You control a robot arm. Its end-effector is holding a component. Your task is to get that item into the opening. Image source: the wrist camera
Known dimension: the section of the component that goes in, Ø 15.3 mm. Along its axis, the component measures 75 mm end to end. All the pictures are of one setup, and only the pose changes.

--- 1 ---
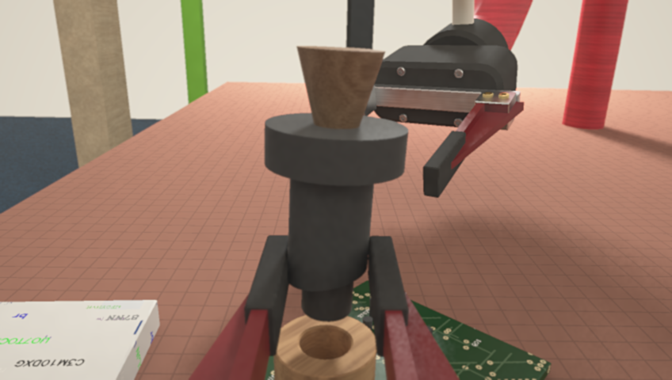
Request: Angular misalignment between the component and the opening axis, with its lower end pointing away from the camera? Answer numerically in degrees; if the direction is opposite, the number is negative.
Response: -1

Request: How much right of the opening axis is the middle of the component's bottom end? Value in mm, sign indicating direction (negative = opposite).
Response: +0.1

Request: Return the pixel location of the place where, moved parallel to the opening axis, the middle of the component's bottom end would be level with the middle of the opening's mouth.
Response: x=326, y=331

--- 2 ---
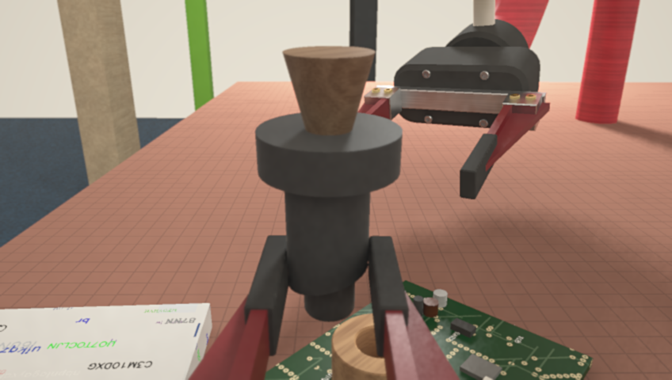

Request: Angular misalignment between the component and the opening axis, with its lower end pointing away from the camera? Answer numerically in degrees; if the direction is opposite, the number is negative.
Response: +3

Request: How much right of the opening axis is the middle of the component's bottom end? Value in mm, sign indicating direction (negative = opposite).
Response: -15.8

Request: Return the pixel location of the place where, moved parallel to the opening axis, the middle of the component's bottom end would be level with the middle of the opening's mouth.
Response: x=329, y=340

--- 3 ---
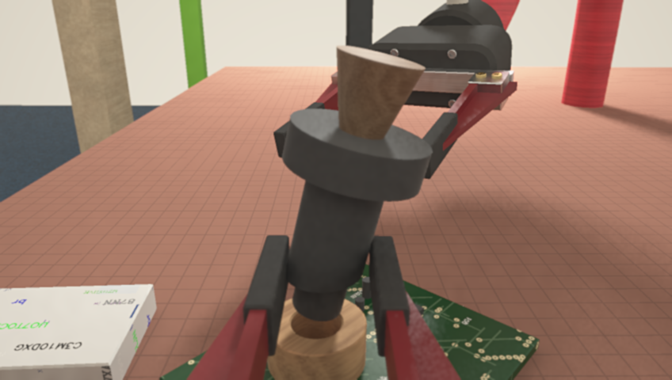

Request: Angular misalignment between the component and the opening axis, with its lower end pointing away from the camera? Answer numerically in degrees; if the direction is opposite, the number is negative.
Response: +2

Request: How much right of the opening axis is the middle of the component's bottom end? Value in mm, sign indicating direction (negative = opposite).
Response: +0.1

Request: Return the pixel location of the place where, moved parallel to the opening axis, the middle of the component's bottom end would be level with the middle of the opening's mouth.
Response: x=316, y=318

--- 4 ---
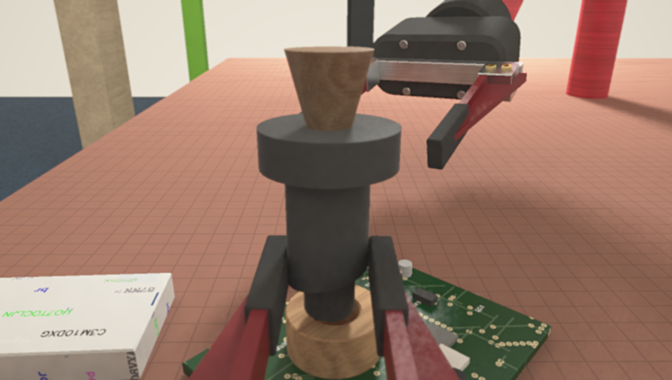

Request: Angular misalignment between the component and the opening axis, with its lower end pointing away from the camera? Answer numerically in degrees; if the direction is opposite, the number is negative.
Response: -2

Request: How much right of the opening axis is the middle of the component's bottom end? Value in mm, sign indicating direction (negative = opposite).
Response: -1.7

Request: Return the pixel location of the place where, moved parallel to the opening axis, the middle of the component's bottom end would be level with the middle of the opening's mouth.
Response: x=329, y=314
